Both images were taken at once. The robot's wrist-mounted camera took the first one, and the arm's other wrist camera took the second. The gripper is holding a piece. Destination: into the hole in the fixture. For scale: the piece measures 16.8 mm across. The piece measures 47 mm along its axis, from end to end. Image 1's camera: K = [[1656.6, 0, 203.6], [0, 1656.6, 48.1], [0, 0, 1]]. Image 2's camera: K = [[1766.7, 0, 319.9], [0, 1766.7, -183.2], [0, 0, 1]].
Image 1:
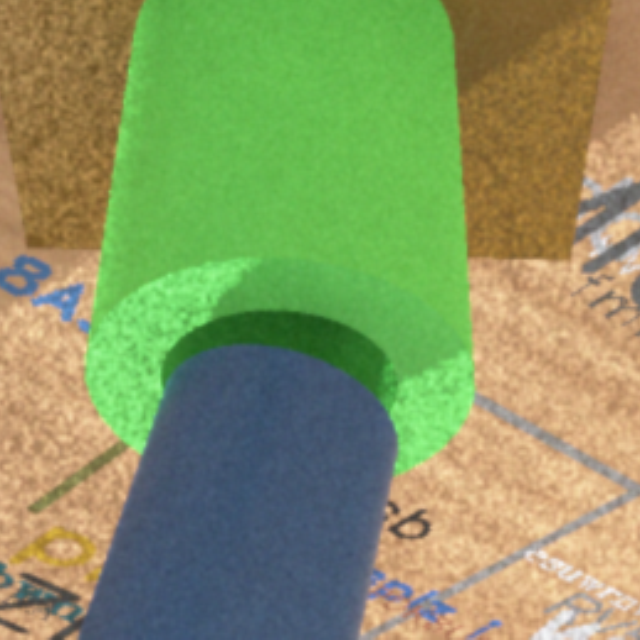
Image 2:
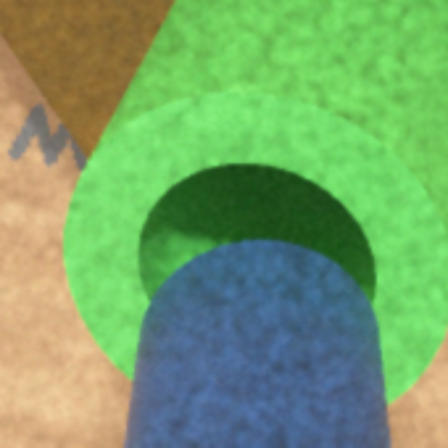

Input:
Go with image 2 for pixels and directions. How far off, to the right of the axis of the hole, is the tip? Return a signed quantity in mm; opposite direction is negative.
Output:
+1.9

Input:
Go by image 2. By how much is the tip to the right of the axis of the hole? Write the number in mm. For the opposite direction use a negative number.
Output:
+1.9

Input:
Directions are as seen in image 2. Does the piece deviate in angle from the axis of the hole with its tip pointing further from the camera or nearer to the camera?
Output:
Further

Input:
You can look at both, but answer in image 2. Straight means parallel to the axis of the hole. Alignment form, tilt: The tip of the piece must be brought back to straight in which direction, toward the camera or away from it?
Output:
The tip must be brought back 6° toward the camera.

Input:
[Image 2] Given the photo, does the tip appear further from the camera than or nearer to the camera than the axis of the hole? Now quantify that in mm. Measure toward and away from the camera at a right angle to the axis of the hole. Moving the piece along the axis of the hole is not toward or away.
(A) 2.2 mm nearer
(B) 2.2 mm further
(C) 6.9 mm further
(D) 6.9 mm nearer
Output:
B

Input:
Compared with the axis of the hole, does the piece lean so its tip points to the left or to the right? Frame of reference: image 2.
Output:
Left

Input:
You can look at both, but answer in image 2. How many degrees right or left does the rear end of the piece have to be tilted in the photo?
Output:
9° left.
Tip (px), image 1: x=279, y=425
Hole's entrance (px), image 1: x=278, y=385
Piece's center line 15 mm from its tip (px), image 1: x=226, y=616
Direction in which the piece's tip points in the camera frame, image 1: [0.25, -0.63, 0.74]
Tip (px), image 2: x=259, y=349
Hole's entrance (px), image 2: x=255, y=270
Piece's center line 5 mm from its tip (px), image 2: x=259, y=391
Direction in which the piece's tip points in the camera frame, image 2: [-0.02, -0.27, 0.96]
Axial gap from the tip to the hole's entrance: 5.5 mm
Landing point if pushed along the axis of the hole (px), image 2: x=274, y=302
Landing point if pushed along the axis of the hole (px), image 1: x=281, y=361

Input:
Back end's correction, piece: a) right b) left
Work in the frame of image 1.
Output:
a
